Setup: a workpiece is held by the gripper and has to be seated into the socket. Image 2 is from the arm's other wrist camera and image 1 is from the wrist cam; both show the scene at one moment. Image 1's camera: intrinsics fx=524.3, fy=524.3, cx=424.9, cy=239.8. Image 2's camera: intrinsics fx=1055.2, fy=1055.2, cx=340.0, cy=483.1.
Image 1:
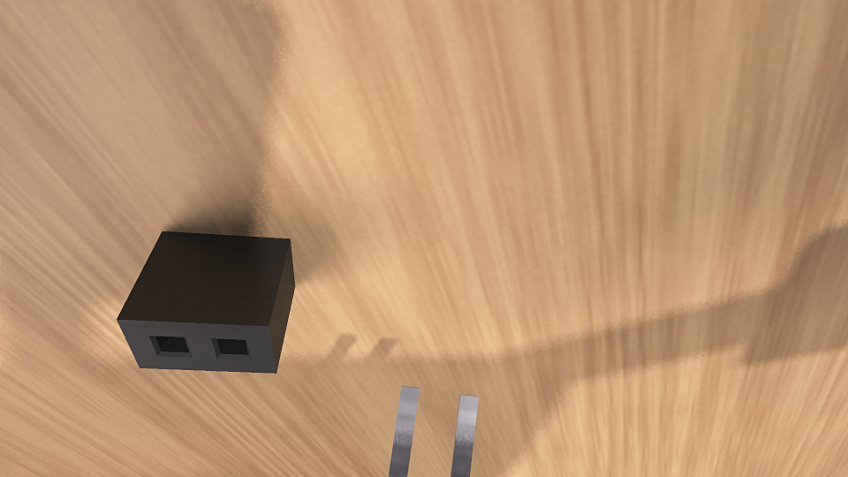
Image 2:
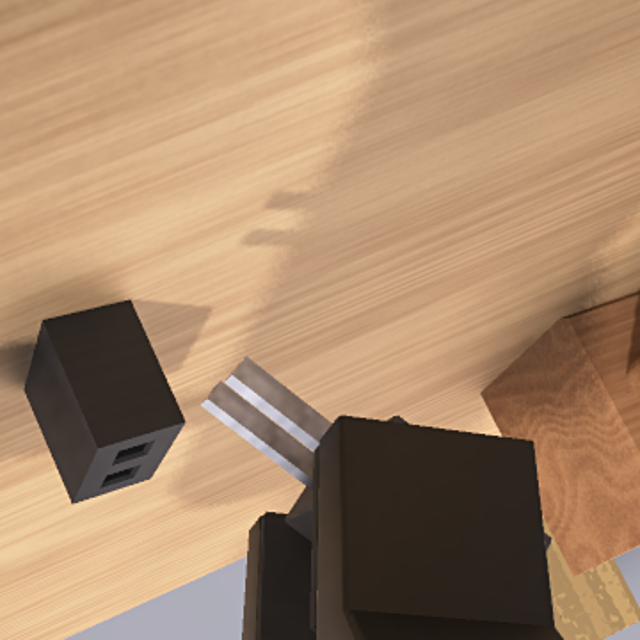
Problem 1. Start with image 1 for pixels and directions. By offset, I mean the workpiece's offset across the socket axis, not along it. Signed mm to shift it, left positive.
32.4 mm

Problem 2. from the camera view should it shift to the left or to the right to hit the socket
to the left

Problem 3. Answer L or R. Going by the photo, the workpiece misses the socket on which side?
R

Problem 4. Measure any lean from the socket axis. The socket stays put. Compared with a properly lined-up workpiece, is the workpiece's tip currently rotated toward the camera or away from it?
The tip is rotated 34.6° toward the camera.

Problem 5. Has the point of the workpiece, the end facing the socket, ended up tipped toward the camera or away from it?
Toward the camera

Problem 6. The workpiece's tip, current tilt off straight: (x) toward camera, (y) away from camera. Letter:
x
